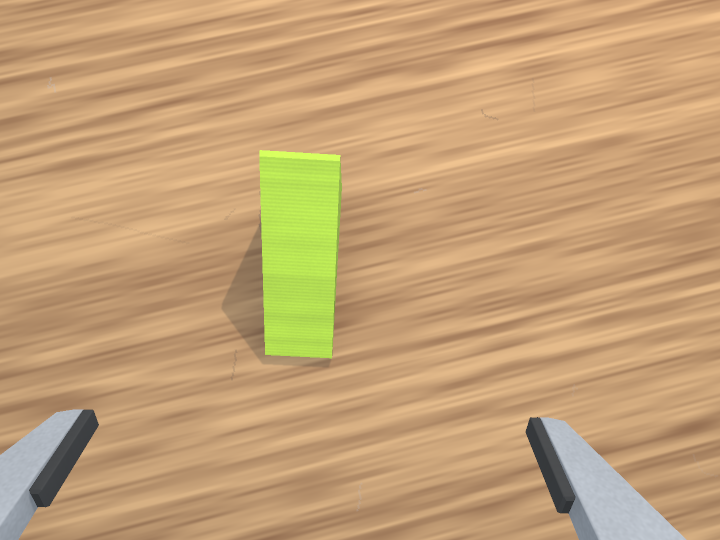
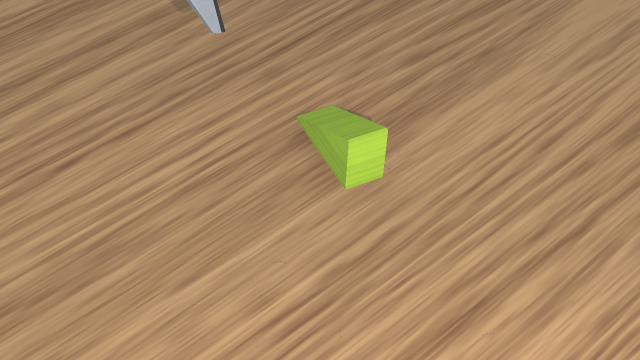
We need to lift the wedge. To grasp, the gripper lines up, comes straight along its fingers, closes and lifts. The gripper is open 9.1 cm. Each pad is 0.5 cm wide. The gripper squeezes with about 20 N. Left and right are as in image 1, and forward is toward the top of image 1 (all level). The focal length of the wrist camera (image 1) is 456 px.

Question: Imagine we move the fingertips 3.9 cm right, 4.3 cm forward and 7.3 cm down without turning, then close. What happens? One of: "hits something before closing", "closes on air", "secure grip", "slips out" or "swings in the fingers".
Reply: hits something before closing

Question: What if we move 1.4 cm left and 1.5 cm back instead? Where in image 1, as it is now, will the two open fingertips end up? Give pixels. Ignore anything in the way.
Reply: [24, 493] and [462, 499]

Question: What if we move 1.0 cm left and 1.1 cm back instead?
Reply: [46, 469] and [481, 475]
